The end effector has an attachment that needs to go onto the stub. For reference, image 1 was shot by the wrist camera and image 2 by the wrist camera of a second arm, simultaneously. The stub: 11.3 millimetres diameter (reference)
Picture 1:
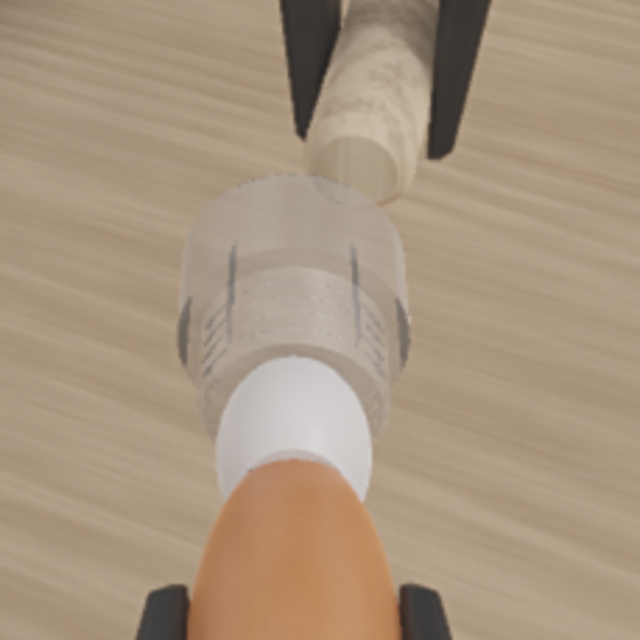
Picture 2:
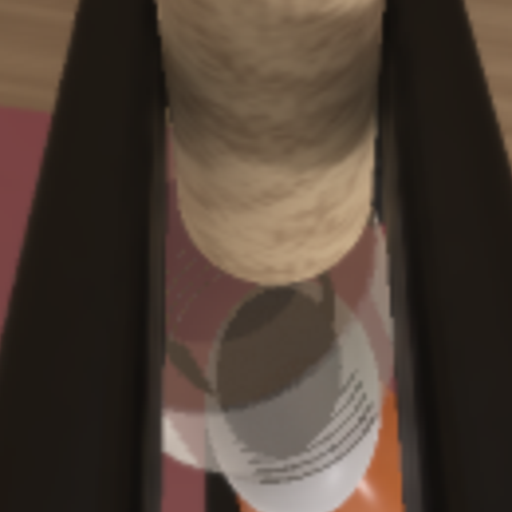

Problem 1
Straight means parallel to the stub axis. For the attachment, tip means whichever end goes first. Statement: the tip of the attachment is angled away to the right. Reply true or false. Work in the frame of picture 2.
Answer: false
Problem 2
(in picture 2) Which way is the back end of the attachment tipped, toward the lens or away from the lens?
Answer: Toward the lens
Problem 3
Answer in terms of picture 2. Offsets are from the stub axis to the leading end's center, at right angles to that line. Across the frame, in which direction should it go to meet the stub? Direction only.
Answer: right
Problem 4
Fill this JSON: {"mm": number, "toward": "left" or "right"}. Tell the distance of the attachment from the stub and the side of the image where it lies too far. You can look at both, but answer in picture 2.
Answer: {"mm": 3.8, "toward": "left"}
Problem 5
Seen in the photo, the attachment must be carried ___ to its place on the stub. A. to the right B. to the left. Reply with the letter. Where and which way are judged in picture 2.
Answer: A
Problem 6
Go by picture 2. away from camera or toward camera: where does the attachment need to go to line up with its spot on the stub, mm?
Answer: toward camera, 2.5 mm
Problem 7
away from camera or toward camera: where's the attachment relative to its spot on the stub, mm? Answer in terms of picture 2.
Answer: away from camera, 2.5 mm
